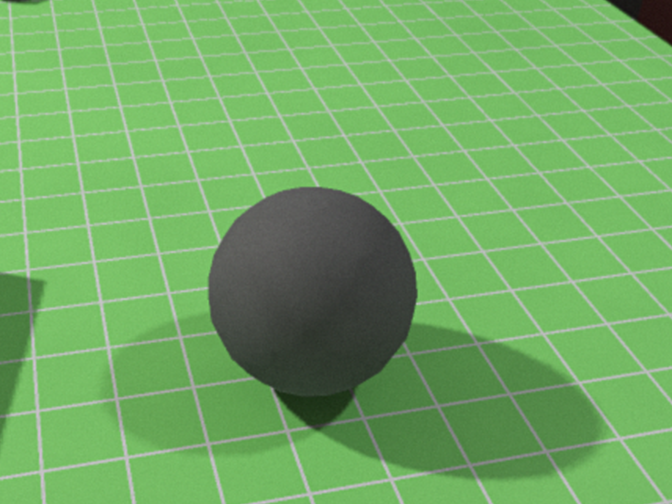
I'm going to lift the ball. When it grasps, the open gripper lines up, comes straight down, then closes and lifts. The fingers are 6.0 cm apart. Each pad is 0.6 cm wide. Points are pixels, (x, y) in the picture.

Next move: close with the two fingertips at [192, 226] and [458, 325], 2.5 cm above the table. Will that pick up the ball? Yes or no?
Yes
